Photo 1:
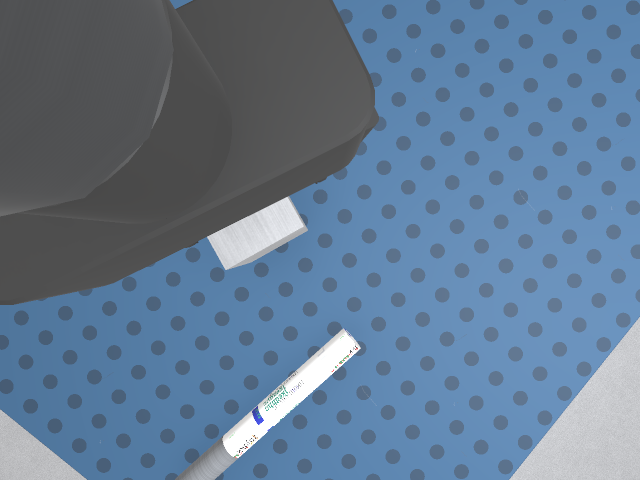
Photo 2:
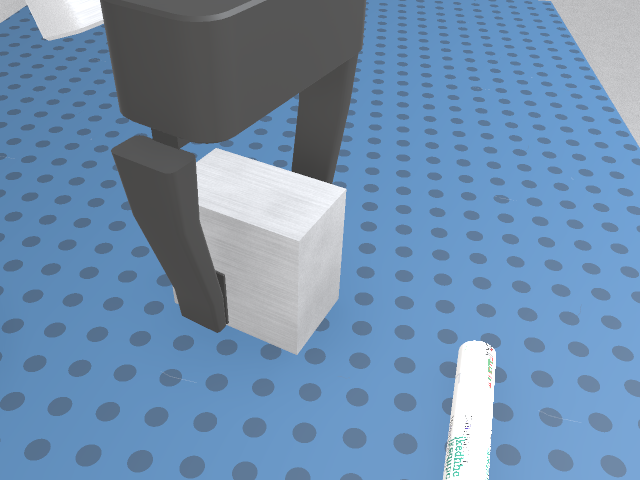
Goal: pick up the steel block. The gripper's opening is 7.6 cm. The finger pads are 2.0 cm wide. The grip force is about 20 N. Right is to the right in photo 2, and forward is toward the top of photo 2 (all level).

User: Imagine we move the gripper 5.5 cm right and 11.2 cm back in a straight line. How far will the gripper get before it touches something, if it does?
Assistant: About 3.0 cm
